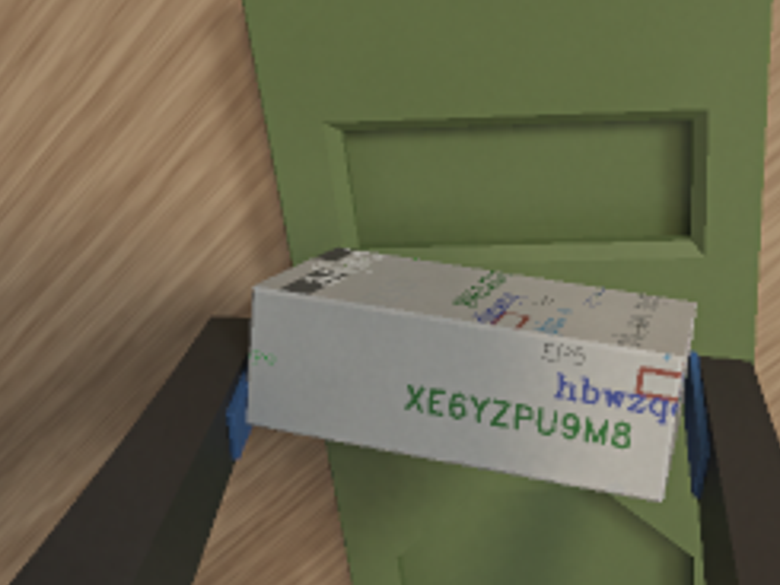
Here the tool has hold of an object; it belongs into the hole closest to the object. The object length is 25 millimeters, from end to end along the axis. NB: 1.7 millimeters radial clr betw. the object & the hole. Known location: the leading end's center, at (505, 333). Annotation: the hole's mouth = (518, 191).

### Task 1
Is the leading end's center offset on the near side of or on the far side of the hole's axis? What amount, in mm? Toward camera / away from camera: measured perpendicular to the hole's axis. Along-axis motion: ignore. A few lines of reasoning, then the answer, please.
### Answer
Leading end at (505, 333), hole at (518, 191)
Gap along the axis ≈ 25.5 mm
Pushed straight in, it lands at (518, 239)
Its miss has a component of 47.4 px to the far side
Scale that way ≈ 6.11 px/mm
Offset = 47.4 / 6.11 = 7.8 mm
So: far side, 7.8 mm
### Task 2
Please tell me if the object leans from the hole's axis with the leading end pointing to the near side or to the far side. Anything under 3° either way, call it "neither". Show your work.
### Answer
Leading end at (505, 333)
20 mm back along its center line: (465, 378)
If it were straight, that would be at (492, 431)
The difference has a component of 41.6 px to the near side
At about 7.29 px/mm, that's 41.6 / 7.29 = 5.7 mm
Its back end leans asin(5.7 / 20) = 17° that way, so its leading end points to the far side
So: far side
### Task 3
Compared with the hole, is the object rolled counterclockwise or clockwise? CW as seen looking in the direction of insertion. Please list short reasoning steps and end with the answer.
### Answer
Across its leading end, its midline runs from (337, 305) to (684, 363)
Matched to the hole, that would run from (337, 327) to (686, 339)
So it's rolled about 7° clockwise
So: clockwise
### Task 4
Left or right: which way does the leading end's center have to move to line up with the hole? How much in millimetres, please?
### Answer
left, 1.0 mm
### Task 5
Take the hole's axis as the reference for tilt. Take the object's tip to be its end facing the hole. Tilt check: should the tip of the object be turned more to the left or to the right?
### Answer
left
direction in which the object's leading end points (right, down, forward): [0.21, -0.19, 0.96]
